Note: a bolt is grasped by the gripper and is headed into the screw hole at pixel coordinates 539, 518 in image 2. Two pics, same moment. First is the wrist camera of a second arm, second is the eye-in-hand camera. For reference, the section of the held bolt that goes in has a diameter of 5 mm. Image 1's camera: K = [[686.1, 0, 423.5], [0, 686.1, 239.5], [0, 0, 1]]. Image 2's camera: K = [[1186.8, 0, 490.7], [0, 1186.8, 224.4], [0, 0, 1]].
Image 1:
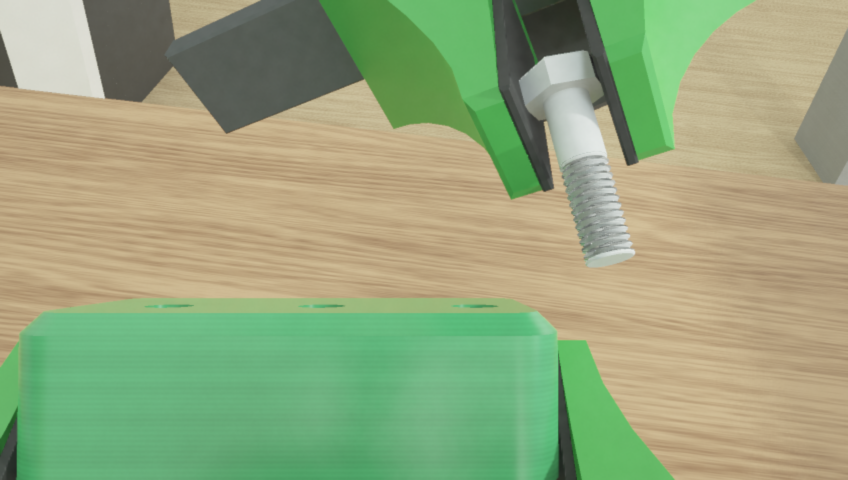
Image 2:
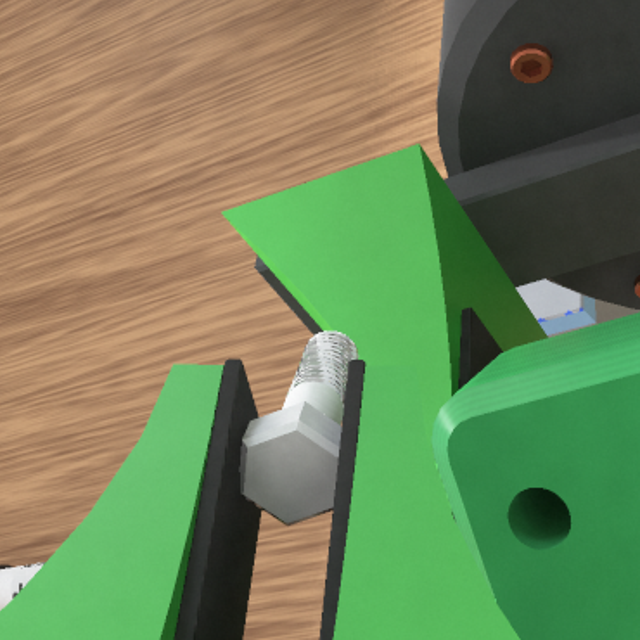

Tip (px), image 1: [610, 260]
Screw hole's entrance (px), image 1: [474, 306]
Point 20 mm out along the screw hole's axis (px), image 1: [474, 148]
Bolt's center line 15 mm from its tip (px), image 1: [572, 122]
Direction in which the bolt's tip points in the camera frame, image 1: [0.19, 0.94, -0.29]
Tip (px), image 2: [332, 354]
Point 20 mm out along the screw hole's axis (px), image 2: [476, 615]
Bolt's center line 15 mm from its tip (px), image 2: [305, 436]
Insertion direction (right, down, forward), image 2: [0.28, -0.13, 0.95]
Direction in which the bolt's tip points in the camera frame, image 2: [0.01, -0.32, 0.95]
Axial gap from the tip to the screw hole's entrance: 5.9 mm
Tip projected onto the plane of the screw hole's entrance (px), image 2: [357, 339]
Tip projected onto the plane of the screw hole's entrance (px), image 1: [610, 321]
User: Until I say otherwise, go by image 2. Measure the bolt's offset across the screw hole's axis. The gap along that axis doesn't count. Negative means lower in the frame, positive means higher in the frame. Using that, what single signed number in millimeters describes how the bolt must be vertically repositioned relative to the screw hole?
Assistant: -15.7 mm
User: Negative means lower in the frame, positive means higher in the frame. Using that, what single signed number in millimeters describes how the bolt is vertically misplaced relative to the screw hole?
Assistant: +15.7 mm
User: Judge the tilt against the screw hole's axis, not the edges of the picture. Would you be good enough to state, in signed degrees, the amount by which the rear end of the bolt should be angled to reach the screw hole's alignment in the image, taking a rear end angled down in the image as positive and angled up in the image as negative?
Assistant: -11°
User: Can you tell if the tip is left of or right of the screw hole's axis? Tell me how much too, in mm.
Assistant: 17.8 mm left
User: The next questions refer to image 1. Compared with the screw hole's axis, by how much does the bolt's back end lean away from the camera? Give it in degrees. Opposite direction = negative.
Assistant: 14
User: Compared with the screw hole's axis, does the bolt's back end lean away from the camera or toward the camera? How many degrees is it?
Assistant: 14 degrees away
